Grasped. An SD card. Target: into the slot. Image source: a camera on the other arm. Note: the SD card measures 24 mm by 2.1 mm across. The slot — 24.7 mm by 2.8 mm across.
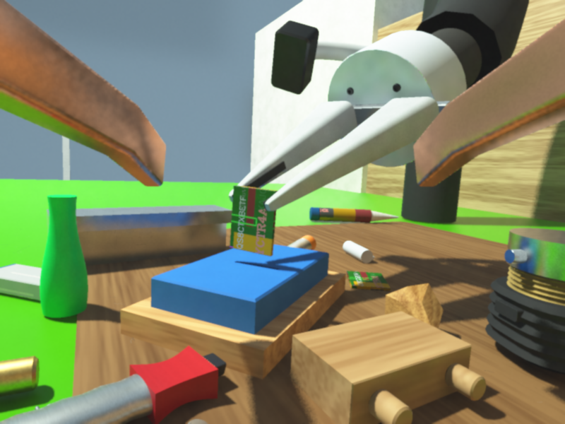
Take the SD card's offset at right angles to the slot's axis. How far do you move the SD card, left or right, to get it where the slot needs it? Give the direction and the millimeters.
3 mm right
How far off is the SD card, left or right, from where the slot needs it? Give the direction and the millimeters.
3 mm left
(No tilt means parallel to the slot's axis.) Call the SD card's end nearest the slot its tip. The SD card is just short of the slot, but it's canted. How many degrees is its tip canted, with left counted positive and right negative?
+2°
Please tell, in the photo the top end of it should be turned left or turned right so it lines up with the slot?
left
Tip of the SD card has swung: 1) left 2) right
1
